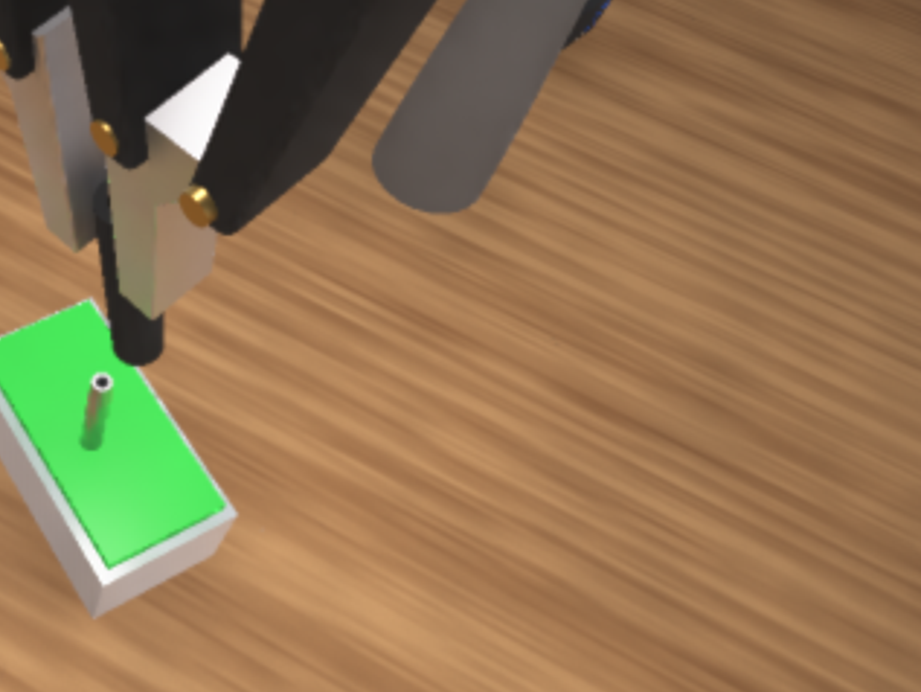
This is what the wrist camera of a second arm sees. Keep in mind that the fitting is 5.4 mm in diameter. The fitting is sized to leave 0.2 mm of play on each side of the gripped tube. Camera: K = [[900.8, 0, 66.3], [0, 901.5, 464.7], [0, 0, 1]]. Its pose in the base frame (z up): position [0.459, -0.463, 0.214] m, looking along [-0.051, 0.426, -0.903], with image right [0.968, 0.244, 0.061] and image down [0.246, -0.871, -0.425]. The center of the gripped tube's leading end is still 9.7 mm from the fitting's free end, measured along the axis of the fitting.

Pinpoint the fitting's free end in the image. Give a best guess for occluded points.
[102, 381]
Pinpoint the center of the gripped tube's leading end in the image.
[138, 344]
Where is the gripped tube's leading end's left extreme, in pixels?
[112, 341]
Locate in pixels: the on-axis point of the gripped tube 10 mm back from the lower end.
[135, 316]
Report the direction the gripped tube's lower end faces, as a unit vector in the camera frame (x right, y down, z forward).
[0.12, 0.40, 0.91]
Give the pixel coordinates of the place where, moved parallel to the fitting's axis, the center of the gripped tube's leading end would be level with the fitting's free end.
[131, 370]
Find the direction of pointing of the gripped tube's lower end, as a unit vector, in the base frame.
[0.16, 0.07, -0.98]
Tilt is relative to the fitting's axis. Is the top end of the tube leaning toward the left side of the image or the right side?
Left side
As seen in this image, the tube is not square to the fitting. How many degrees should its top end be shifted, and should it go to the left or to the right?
10 degrees, to the right
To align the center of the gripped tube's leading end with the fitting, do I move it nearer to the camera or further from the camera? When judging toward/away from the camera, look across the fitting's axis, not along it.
nearer
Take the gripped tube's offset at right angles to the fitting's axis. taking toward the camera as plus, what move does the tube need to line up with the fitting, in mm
+4.1 mm
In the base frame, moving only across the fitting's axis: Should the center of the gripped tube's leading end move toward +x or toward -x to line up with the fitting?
-x
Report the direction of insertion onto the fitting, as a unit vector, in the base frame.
[0.00, 0.00, -1.00]
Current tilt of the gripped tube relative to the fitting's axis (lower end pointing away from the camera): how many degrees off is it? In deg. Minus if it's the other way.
4
